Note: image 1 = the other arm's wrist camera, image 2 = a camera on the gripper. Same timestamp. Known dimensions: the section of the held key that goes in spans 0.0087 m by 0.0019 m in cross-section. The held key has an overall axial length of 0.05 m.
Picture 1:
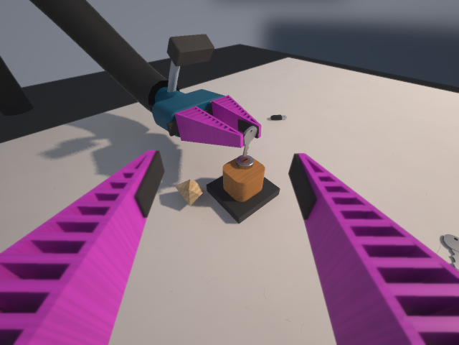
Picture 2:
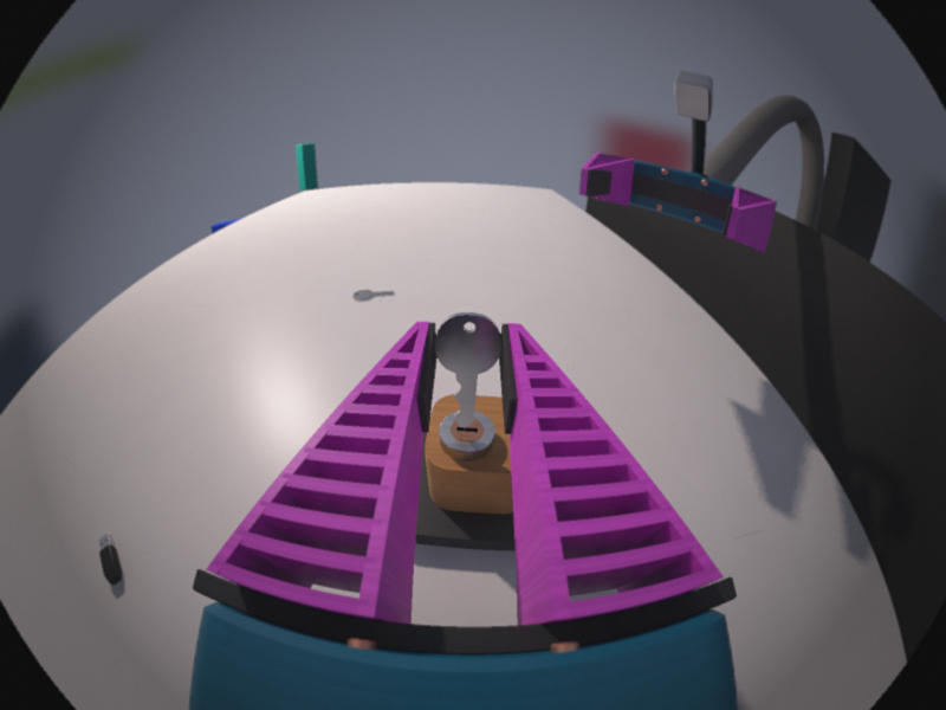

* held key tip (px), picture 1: (245, 155)
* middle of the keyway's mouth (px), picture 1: (244, 160)
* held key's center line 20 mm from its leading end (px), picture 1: (247, 145)
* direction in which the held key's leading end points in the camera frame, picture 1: [-0.08, 0.63, 0.77]
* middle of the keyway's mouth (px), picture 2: (467, 429)
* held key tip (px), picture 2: (462, 426)
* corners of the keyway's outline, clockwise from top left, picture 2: (456, 426), (478, 428), (477, 432), (456, 430)
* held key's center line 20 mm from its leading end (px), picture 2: (465, 385)
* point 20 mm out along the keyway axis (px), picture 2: (468, 396)
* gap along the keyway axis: 5 mm
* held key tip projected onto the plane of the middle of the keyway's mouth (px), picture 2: (462, 433)
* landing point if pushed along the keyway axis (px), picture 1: (244, 158)

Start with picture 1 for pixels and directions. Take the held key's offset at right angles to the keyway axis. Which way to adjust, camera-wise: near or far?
Near.

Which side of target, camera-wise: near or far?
Far.

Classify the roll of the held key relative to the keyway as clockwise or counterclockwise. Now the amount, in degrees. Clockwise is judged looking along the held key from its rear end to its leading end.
4 degrees counterclockwise

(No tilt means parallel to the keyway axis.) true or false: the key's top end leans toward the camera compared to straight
true

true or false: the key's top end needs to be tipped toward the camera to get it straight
false
